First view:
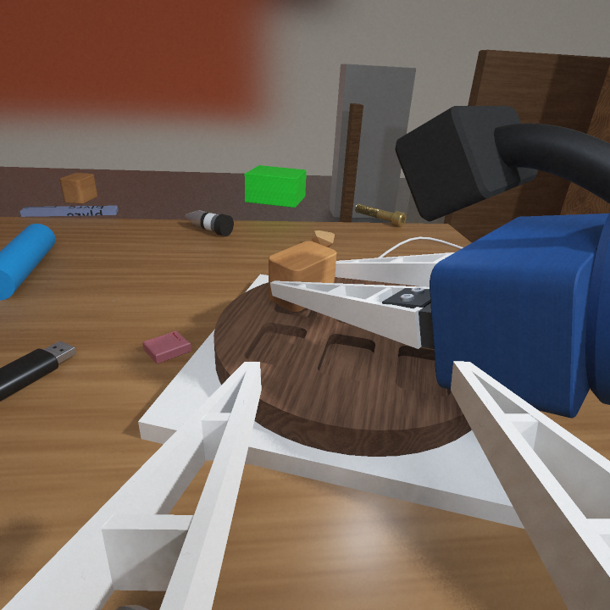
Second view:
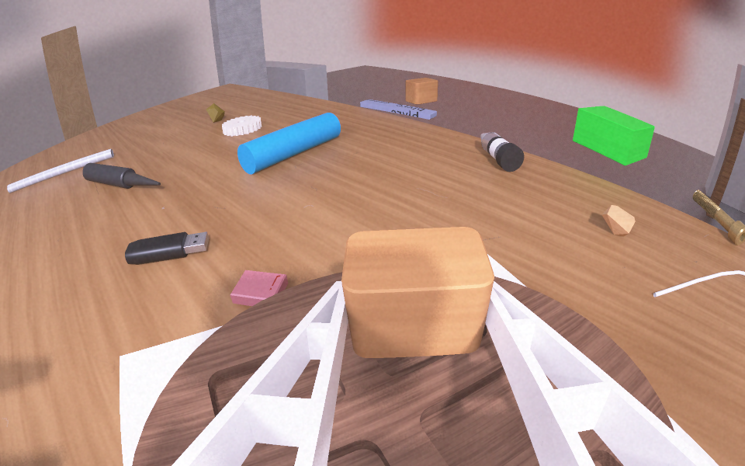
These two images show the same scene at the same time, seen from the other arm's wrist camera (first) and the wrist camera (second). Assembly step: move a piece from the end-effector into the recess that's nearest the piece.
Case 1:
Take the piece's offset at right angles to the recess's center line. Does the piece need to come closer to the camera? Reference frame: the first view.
No.
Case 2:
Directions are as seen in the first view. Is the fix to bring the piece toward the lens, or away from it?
Away from the lens, 4.4 mm.
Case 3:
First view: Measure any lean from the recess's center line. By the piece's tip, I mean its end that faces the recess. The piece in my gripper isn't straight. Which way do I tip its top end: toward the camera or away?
Away from the camera.
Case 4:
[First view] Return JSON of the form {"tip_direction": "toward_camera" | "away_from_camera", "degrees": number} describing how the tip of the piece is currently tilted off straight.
{"tip_direction": "away_from_camera", "degrees": 3.0}
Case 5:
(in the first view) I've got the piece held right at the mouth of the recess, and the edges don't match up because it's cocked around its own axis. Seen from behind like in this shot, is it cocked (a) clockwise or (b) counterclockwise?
a
